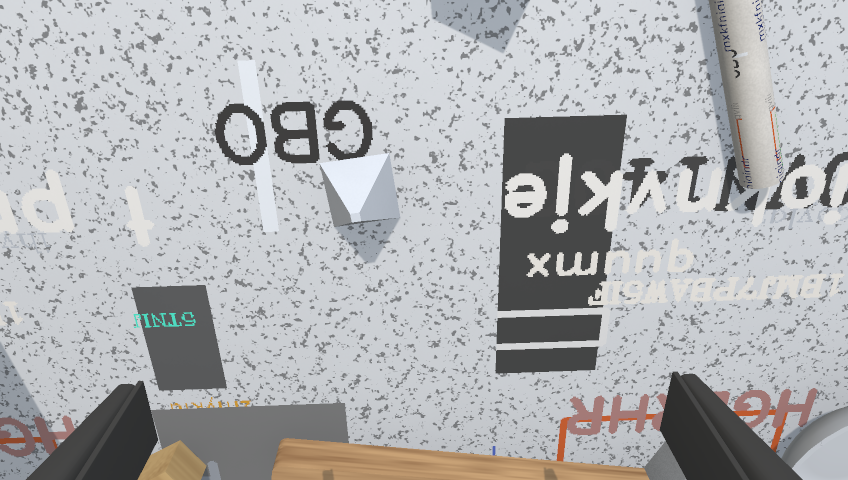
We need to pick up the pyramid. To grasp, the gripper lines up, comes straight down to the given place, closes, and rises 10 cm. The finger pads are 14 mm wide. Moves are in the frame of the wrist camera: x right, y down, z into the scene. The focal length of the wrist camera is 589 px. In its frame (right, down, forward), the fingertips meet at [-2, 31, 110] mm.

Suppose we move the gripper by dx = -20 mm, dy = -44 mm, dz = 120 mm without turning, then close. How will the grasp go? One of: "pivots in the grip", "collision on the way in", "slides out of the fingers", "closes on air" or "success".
success

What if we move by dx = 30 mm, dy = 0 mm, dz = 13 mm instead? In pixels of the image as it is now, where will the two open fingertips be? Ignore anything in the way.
[323, 392] and [779, 383]

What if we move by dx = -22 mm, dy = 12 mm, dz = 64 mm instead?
[176, 388] and [502, 382]
